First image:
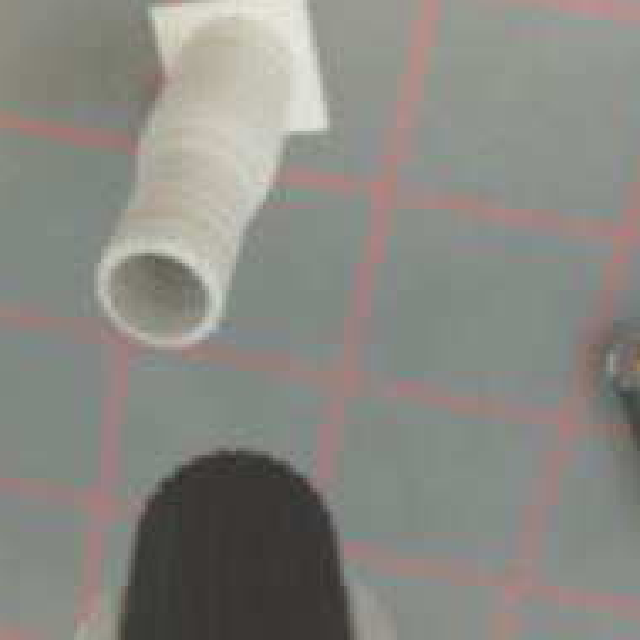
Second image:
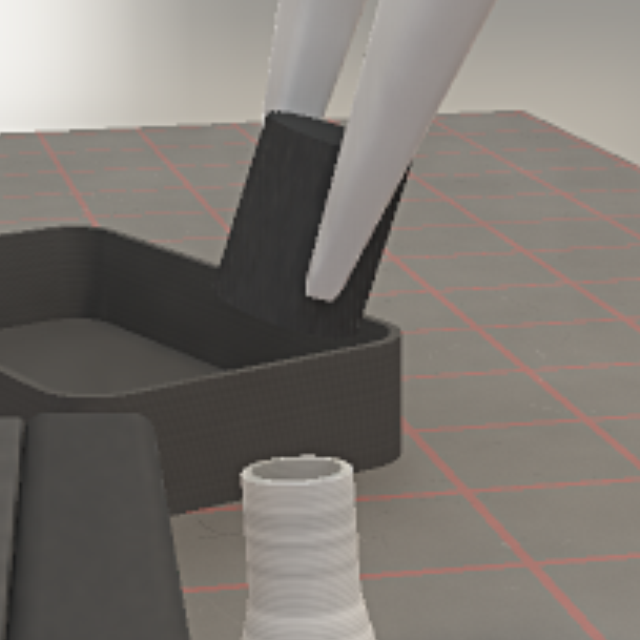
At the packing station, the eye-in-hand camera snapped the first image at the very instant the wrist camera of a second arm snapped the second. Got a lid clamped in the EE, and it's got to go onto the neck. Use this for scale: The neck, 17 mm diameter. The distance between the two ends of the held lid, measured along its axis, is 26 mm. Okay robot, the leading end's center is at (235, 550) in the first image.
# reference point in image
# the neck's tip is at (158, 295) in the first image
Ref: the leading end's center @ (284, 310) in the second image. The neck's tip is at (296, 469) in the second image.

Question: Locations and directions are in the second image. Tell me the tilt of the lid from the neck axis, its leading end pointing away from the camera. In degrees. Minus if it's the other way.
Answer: 4
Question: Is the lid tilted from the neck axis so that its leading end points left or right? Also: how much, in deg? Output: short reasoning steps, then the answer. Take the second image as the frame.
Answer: Leading end at (284, 310)
20 mm back along its center line: (326, 178)
If it were straight, that would be at (275, 170)
The difference has a component of 49.9 px right
At about 7.07 px/mm, that's 49.9 / 7.07 = 7.1 mm
Its tail end leans asin(7.1 / 20) = 21° that way, so its leading end points left
So: left, 21°
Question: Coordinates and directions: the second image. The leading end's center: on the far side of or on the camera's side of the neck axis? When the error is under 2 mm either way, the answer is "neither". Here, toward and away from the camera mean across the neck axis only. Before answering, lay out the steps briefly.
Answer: The second image: leading end at (284, 310), neck at (296, 469)
The first image: leading end at (235, 550), neck at (158, 295)
Let g be the gap along the axis, d the offset away from the second image's camera, and s the offset to the right in the second image
s ≈ -0.3 mm
In the second image it looks 22.5 mm out along the axis: 0.97 g + 0.24 d = 22.5
In the first image it looks 16.6 mm across the axis (right is positive): -1.0 d + 0.05 s = 16.6
Solving: g = 27.3 mm, d = -16.6 mm
So: camera's side
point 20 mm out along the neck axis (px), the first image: (112, 424)
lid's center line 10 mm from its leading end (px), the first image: (235, 624)
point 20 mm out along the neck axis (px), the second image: (288, 338)
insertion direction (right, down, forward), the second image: [0.07, 1.00, 0.07]
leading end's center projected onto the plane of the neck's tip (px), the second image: (296, 497)
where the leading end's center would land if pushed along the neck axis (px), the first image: (275, 349)
